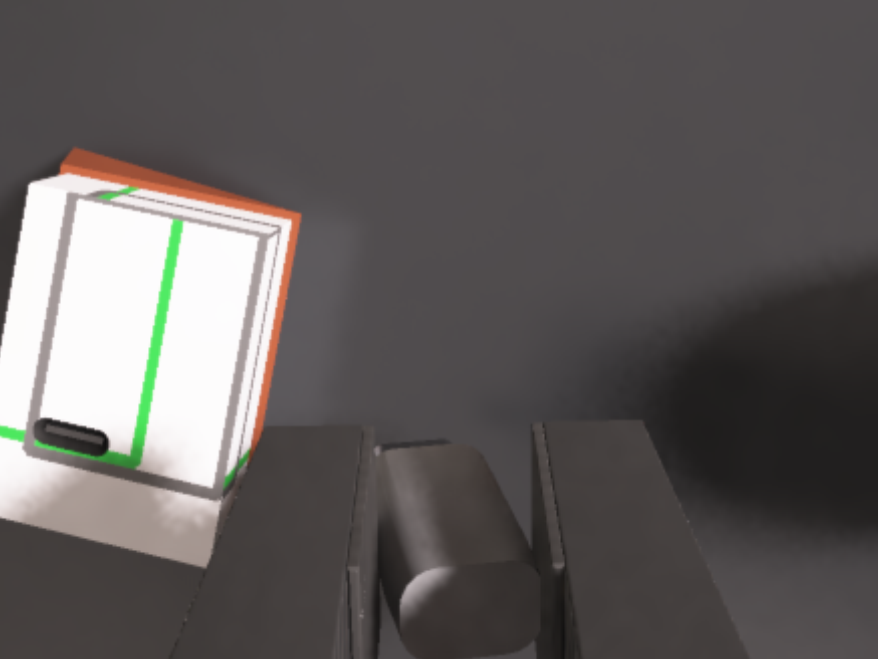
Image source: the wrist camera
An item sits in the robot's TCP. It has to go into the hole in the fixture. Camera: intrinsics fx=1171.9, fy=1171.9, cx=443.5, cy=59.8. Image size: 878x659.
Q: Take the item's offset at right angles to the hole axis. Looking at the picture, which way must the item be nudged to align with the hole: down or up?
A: Down

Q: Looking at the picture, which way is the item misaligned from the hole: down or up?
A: Up

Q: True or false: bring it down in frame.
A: True

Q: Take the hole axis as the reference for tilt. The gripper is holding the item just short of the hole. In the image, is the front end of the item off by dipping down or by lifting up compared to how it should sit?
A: up

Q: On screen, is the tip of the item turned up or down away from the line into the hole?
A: up

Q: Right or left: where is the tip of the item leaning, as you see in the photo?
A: left

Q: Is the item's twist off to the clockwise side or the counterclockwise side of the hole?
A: counterclockwise

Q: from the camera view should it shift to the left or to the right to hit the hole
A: to the left
